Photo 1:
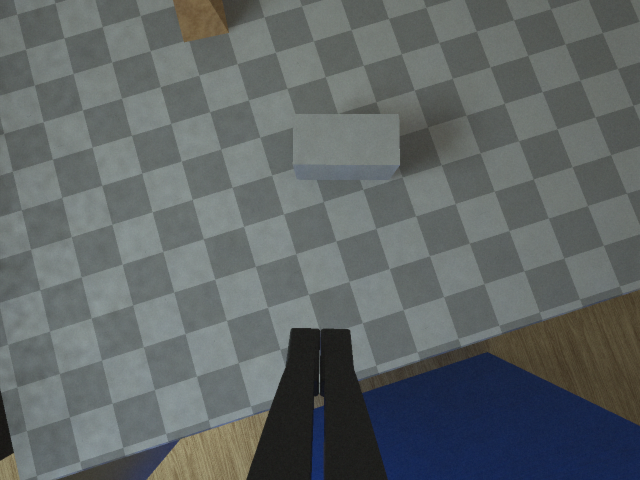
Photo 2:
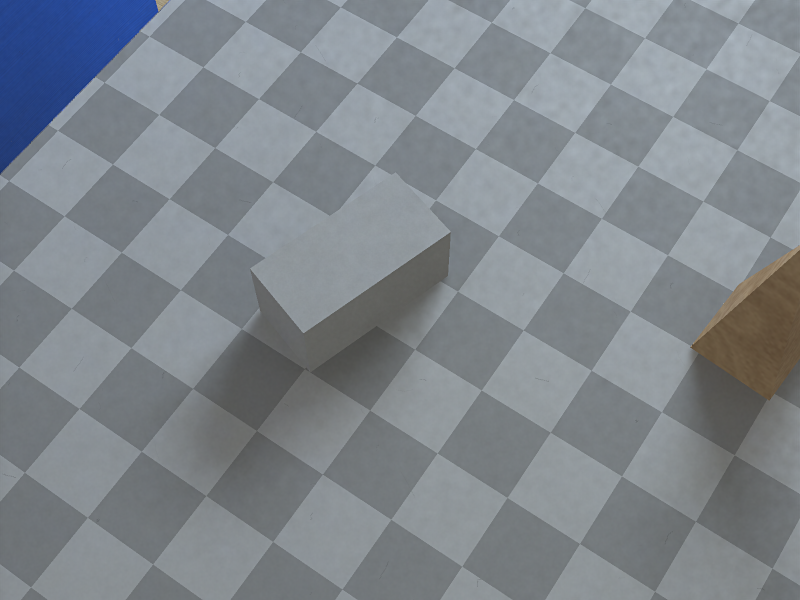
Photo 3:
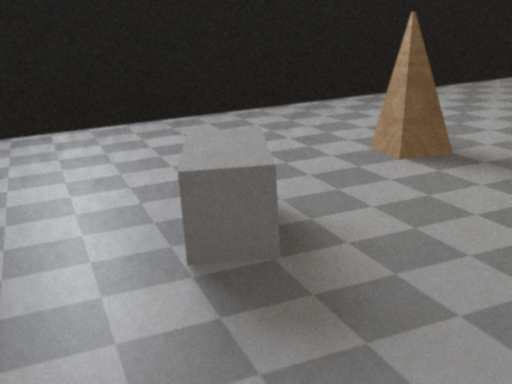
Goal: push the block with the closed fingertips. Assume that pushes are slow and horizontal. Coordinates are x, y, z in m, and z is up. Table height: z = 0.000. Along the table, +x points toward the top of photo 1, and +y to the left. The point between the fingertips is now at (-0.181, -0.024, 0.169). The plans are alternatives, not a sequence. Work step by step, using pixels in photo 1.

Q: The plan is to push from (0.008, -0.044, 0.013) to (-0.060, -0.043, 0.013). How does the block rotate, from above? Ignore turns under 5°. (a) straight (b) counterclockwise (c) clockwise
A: Center of mass: (344, 149)
Path: (343, 76) to (343, 153)
The line of the push goes through the center of mass.
That leaves almost no lever to turn it.
Answer: a

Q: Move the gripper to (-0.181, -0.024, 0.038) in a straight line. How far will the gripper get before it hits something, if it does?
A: Path of the gripper's tip: (320, 335) to (321, 301)
Height above the table: 0.169 m to 0.038 m
Nothing is in the way.
Answer: All the way

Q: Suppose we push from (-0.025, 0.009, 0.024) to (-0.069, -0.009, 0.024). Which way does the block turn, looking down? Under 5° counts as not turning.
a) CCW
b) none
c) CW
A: Center of mass: (344, 149)
Path: (280, 107) to (302, 159)
Looking along the push, its line passes 0.035 m right of the center of mass.
Pushing on the right turns it counterclockwise.
Answer: a

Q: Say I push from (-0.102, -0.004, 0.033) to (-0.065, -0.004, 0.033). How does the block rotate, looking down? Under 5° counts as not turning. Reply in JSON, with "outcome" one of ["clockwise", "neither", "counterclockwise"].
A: Center of mass: (344, 149)
Path: (294, 196) to (295, 150)
Looking along the push, its line passes 0.039 m left of the center of mass.
Pushing on the left turns it clockwise.
Answer: {"outcome": "clockwise"}

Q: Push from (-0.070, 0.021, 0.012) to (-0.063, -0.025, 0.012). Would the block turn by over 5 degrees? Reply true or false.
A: Center of mass: (344, 149)
Path: (267, 165) to (321, 157)
Looking along the push, its line passes 0.001 m right of the center of mass.
That leaves almost no lever to turn it.
Answer: false

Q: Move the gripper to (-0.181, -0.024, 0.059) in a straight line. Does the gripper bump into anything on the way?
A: Path of the gripper's tip: (320, 335) to (320, 304)
Height above the table: 0.169 m to 0.059 m
Nothing is in the way.
Answer: No.
